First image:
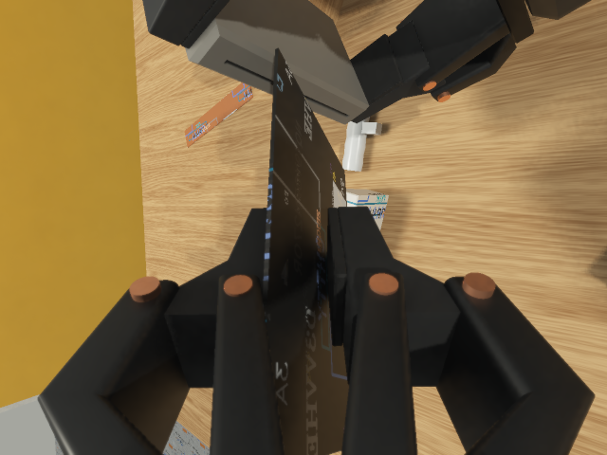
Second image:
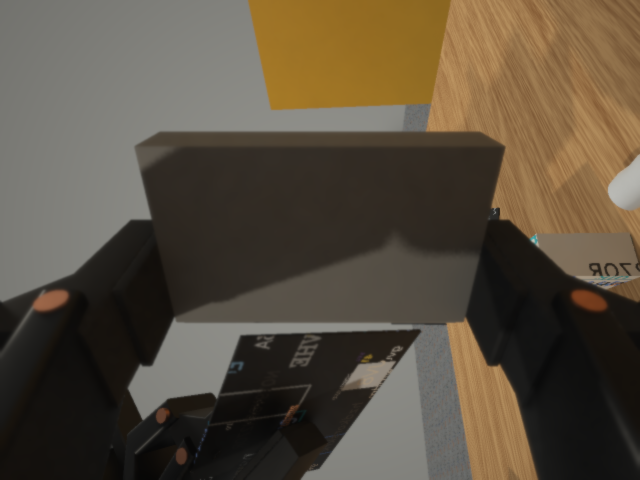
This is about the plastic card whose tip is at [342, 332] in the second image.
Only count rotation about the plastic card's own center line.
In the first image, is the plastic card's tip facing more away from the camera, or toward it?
Away
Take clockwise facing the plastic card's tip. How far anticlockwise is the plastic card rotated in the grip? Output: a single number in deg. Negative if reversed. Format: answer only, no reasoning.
-22
